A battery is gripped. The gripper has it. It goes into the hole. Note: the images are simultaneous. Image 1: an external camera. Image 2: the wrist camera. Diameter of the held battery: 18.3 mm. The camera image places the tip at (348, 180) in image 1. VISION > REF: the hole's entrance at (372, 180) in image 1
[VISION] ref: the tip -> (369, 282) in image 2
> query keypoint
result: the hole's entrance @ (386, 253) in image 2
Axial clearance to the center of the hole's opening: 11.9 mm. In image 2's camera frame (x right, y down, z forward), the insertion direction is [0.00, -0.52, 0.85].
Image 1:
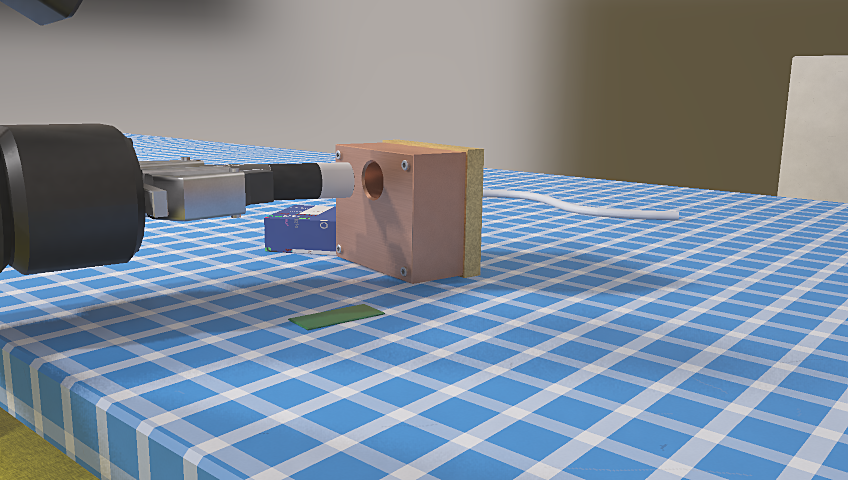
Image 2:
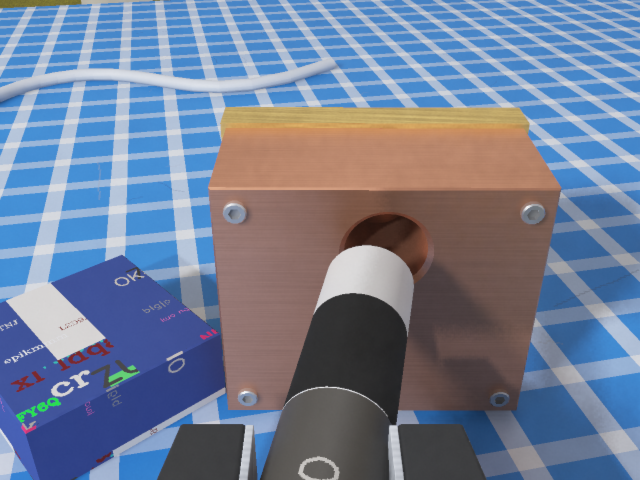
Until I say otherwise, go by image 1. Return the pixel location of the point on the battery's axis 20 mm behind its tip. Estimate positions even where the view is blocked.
(311, 181)

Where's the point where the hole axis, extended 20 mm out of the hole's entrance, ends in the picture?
(339, 182)

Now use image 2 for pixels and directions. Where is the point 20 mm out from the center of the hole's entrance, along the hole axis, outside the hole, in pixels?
(394, 307)

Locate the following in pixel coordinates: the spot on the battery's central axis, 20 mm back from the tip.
(356, 341)

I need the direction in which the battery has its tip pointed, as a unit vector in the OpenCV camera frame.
[0.19, -0.50, 0.84]

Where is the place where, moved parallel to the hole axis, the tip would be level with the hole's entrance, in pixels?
(366, 252)

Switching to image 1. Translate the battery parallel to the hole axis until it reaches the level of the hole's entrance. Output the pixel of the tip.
(367, 178)

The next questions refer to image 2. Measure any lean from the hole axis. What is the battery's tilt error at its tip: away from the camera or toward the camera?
The tip is off by 2° away from the camera.

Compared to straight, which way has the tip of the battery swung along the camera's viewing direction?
Away from the camera

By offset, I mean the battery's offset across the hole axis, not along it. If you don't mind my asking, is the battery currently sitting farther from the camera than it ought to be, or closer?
closer

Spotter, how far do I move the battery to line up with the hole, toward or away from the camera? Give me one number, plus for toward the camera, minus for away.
-1.0 mm

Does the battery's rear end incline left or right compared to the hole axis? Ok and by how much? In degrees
left, 10°
